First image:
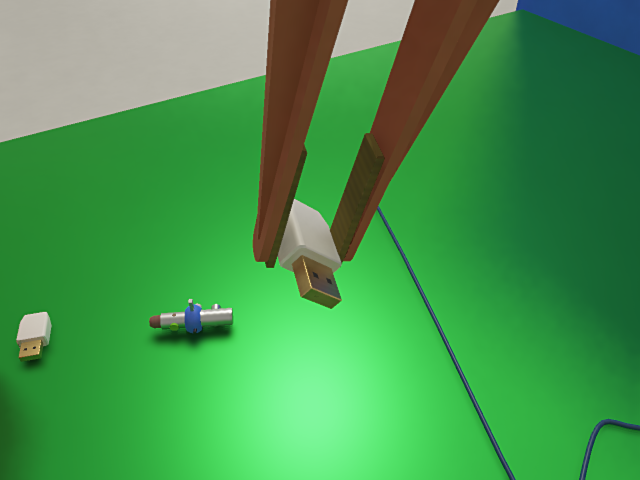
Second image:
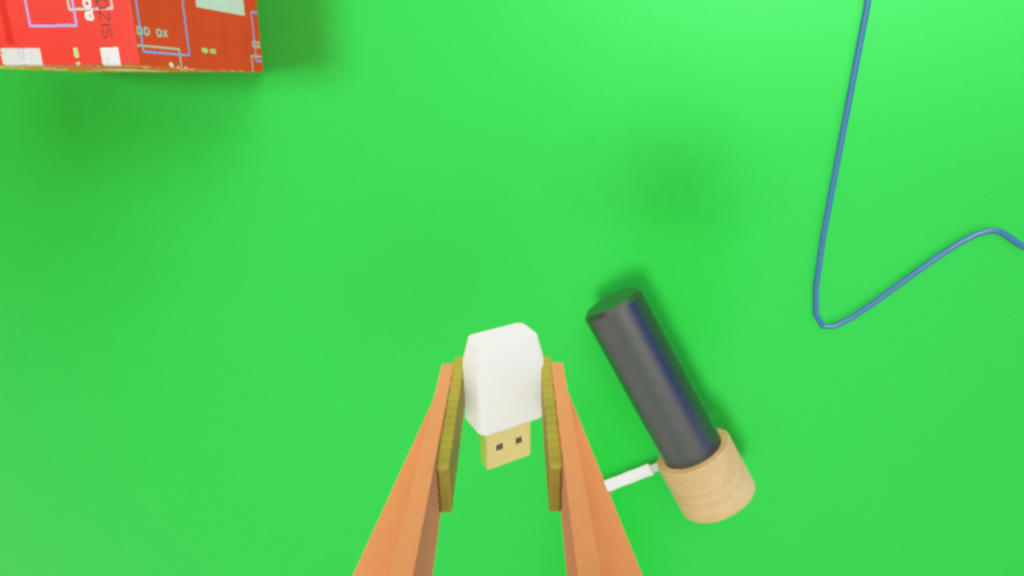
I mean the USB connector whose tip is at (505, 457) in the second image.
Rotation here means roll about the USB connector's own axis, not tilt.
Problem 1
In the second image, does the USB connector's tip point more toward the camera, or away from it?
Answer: away
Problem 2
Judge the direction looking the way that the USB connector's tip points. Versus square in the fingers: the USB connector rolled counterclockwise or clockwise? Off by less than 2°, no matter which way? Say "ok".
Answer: counterclockwise
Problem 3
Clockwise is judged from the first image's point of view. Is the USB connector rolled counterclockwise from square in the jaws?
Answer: no
